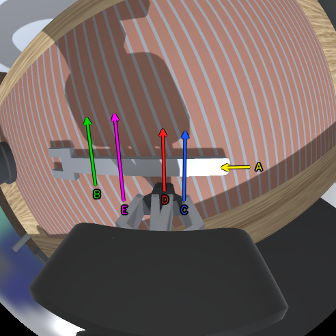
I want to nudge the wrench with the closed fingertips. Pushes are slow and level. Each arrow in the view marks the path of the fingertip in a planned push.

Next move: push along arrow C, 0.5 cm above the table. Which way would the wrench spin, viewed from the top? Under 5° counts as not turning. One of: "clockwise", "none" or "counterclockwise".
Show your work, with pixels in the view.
The push goes from (184, 200) to (185, 132).
In the view, it goes mostly up.
The center of mass is at (115, 165).
The push's line passes right of the center of mass.
Pushing up, right of the center of mass, turns it counterclockwise.
Answer: counterclockwise
